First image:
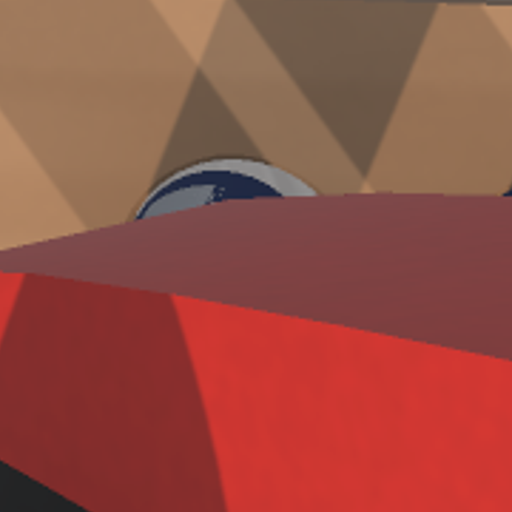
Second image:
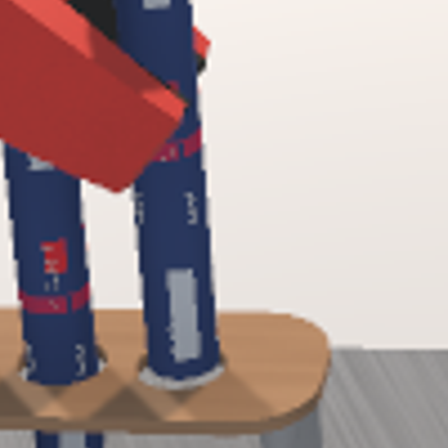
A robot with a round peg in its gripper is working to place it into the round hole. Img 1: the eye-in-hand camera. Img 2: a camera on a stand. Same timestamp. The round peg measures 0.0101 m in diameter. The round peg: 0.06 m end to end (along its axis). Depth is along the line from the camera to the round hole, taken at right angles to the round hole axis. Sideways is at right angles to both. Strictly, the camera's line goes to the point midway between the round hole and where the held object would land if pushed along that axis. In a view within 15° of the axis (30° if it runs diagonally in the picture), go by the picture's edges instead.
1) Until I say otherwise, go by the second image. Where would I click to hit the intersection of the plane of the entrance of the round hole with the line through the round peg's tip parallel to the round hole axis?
x=184, y=368

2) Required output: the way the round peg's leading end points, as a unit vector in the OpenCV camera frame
[0.05, 0.90, 0.44]

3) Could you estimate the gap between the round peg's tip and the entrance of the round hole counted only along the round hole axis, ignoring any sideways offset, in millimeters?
1.1

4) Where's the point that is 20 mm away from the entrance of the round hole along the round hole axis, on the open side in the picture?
x=169, y=239

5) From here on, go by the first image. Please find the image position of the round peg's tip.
x=221, y=267

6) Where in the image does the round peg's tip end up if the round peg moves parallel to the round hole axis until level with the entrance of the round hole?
x=224, y=261

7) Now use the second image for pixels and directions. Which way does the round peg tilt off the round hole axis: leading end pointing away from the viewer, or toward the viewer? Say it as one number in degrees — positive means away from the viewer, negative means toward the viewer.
0

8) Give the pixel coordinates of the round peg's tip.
x=184, y=361

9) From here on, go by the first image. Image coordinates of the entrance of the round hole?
x=237, y=280

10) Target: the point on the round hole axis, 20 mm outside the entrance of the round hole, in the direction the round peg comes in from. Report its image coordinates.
x=185, y=410

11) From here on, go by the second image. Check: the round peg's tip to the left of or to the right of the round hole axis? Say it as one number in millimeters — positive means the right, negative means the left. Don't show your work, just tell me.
0.5

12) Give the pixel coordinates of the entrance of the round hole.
x=181, y=364

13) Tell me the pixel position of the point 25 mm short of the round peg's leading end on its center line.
x=170, y=204

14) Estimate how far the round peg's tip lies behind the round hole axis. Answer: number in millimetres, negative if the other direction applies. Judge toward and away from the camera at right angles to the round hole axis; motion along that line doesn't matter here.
-1.1

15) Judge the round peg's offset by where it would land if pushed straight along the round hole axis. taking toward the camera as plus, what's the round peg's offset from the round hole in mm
+1.1 mm
